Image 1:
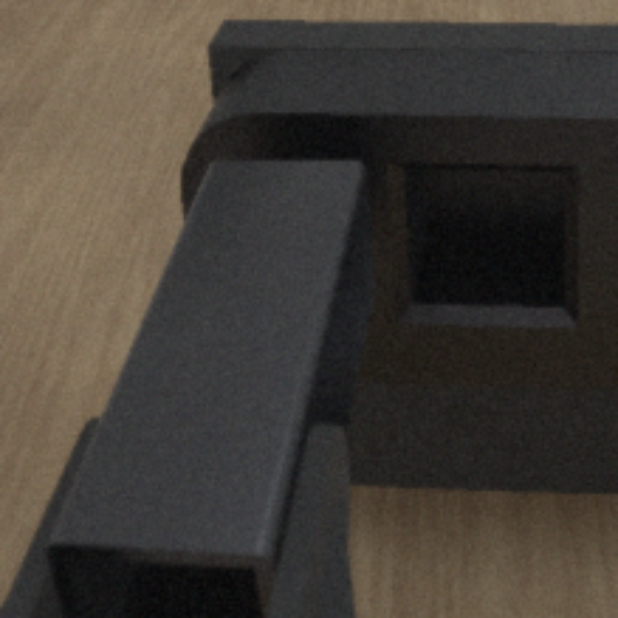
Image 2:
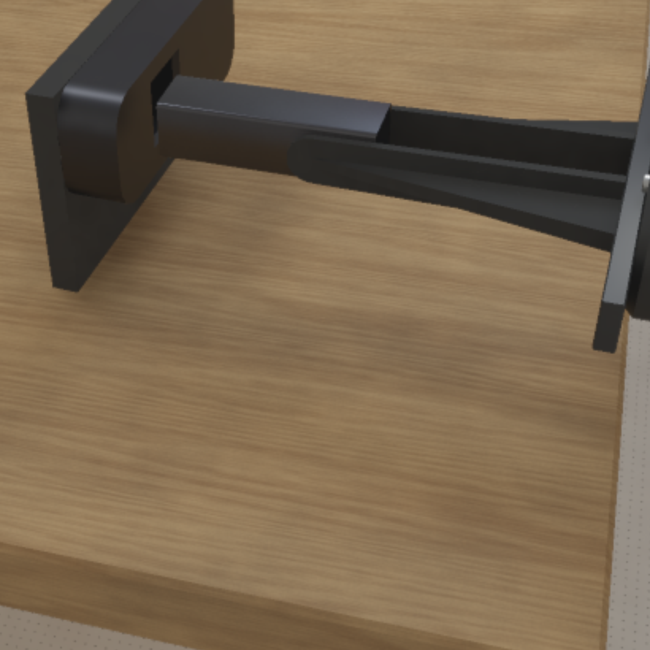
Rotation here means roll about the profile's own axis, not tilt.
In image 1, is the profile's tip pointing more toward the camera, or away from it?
Away

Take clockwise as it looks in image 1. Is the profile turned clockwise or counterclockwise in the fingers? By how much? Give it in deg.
0°
